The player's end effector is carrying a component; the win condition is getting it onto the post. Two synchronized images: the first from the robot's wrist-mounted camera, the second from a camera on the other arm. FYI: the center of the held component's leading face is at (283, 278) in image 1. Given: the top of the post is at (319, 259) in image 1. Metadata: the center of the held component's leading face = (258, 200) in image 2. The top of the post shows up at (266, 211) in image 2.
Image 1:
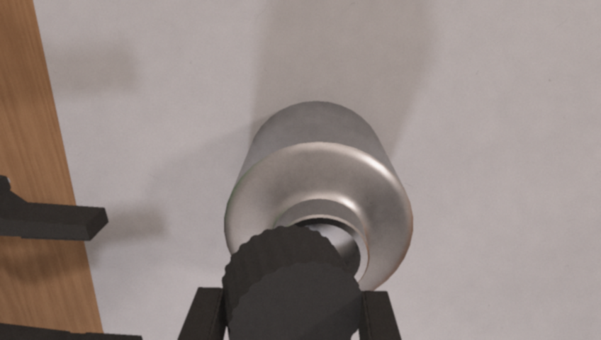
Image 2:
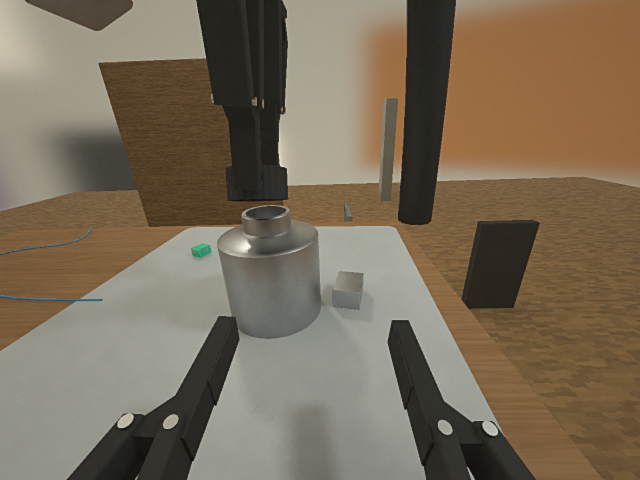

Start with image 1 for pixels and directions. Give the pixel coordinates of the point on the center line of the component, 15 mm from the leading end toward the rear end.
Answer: (292, 304)
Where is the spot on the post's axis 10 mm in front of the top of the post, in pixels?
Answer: (320, 274)
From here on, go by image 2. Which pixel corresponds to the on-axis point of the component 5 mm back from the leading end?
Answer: (258, 193)
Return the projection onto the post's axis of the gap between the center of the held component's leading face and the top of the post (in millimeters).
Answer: 13.4
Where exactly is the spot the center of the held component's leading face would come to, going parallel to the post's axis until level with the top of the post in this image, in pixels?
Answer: (260, 216)
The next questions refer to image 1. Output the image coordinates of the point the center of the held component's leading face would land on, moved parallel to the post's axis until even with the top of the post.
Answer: (284, 257)
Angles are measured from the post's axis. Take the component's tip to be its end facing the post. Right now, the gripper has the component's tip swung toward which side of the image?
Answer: Left
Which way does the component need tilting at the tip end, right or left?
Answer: Right
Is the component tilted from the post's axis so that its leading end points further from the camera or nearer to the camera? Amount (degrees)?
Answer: 1° further
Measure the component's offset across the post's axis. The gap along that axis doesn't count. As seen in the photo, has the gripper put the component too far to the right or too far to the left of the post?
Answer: It has put it too far to the left.
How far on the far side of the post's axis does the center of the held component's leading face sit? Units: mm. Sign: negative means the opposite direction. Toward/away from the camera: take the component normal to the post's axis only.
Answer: -0.6
